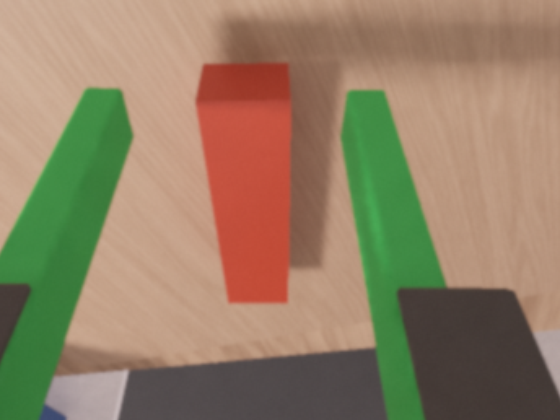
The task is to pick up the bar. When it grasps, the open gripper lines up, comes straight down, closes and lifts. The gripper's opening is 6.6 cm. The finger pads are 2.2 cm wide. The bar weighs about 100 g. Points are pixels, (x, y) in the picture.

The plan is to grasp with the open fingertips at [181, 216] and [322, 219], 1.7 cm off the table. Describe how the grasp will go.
It's held firmly, and lifts cleanly.
